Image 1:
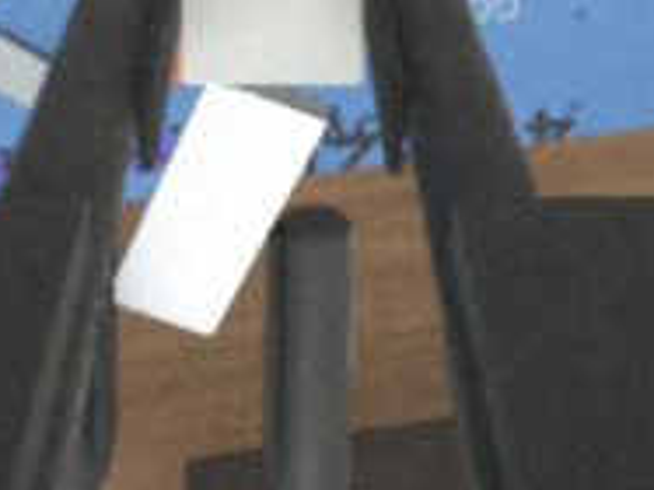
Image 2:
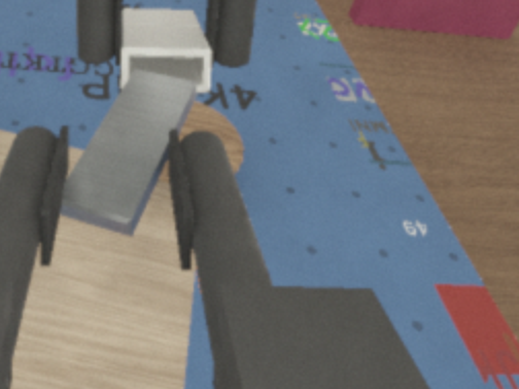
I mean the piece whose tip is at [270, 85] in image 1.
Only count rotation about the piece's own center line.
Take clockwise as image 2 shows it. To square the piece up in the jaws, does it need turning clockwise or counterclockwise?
clockwise
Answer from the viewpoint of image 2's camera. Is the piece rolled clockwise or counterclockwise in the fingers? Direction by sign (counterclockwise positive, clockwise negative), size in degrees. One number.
4
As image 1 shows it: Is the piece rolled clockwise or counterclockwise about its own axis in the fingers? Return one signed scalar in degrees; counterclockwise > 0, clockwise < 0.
-4
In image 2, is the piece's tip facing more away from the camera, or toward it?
away
